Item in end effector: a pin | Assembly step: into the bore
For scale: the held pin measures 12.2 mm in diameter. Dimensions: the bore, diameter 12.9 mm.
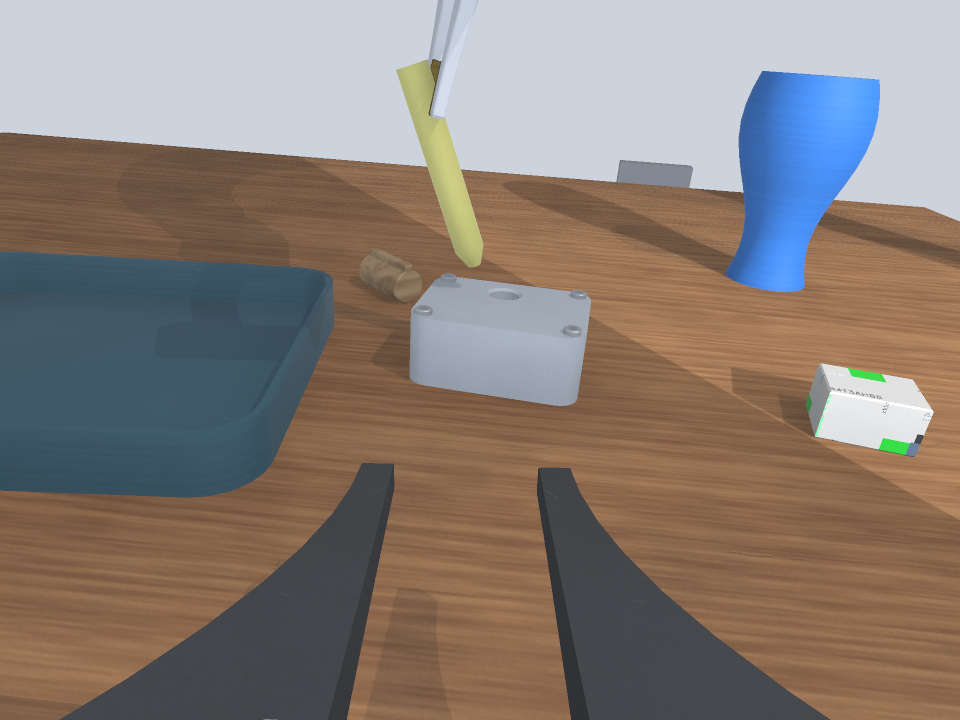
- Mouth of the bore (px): (504, 293)
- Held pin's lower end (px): (474, 265)
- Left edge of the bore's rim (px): (489, 292)
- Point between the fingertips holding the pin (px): (430, 114)
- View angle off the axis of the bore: 70 degrees
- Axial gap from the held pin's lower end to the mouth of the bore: 11.8 mm
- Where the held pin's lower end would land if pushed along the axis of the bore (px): (472, 291)
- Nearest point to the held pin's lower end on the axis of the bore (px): (506, 267)
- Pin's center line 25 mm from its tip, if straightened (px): (478, 204)
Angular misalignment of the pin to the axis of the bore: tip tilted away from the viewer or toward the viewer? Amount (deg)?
Away, 1 degree
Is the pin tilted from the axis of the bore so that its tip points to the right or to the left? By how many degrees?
Right, 20 degrees
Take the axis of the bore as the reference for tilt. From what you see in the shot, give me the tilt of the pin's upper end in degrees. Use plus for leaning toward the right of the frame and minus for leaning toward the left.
-20°
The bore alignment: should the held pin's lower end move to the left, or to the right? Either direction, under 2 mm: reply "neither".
Right
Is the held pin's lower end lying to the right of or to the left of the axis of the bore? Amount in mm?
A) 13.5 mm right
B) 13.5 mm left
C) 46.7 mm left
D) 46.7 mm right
B
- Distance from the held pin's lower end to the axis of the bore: 13.5 mm
